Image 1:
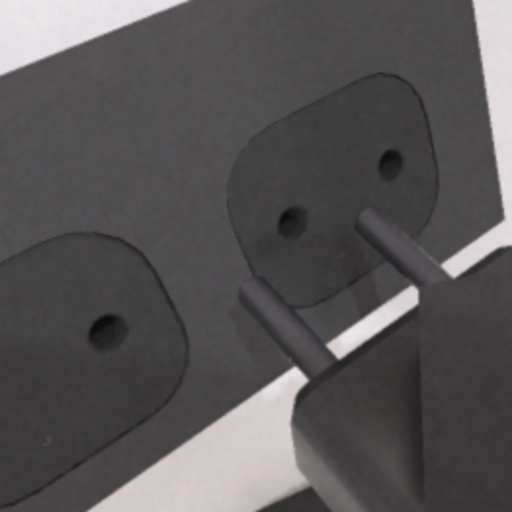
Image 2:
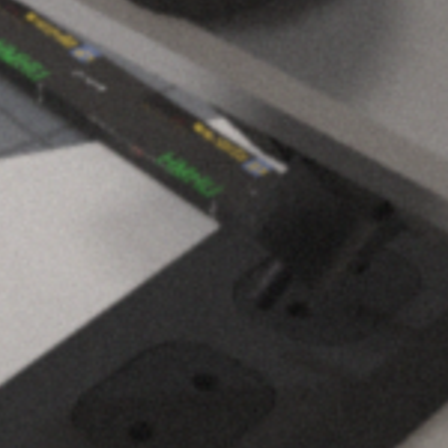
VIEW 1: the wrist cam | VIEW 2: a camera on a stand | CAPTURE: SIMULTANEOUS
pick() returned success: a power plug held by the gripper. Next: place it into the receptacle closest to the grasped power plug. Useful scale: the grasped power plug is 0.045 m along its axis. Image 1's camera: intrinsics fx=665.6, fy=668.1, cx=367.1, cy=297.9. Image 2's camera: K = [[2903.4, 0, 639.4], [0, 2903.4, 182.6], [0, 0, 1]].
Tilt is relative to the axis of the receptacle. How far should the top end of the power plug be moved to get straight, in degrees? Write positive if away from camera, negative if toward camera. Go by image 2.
+15°
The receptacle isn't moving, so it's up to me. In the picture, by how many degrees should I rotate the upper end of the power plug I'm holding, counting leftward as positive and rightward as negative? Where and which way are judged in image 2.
21°
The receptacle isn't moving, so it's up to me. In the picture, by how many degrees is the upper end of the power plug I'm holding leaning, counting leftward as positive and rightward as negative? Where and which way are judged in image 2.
-21°
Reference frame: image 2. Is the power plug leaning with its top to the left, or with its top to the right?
Top to the right
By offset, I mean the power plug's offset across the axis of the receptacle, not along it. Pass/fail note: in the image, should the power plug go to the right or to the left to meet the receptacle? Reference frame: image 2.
To the right
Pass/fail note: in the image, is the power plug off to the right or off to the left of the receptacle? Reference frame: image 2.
Off to the left
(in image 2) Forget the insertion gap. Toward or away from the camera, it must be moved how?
Away from the camera
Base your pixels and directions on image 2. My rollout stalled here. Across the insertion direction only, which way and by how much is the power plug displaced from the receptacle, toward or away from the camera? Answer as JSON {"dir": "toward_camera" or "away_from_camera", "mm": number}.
{"dir": "toward_camera", "mm": 10}
